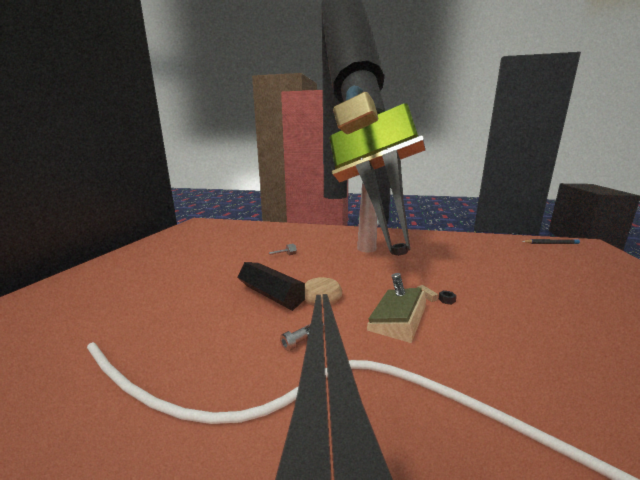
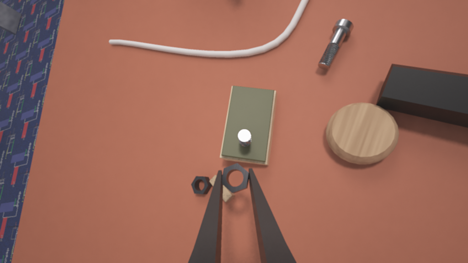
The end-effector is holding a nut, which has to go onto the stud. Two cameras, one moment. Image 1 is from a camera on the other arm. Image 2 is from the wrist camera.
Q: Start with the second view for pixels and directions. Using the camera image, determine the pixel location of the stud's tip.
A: (244, 135)
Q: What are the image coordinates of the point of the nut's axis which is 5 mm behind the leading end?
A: (235, 178)
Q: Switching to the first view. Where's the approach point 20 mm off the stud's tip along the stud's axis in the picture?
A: (391, 256)
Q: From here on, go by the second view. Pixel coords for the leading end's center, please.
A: (236, 178)
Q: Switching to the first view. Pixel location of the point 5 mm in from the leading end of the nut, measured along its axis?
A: (399, 248)
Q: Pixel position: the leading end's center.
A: (400, 252)
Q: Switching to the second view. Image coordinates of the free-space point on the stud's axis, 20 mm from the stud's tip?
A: (243, 129)
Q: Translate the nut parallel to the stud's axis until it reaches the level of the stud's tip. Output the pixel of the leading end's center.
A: (237, 179)
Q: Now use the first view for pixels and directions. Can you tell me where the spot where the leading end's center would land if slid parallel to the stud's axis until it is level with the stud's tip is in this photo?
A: (403, 263)
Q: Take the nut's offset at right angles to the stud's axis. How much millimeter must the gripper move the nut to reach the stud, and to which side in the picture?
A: 10.5 mm to the left
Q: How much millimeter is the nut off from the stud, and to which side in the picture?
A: 10.5 mm to the right
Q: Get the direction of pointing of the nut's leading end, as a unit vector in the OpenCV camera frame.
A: [0.23, 0.93, 0.27]
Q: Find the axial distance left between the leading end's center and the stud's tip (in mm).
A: 13.2
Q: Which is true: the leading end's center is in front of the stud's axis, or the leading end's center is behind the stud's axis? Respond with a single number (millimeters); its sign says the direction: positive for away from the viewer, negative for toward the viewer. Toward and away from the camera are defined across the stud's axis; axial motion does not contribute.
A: 30.5
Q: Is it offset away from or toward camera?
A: Away
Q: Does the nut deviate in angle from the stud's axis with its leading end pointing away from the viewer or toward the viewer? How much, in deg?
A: 5 deg away
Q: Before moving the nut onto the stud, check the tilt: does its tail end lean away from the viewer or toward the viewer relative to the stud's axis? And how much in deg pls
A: 5 deg toward
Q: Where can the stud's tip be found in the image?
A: (395, 274)
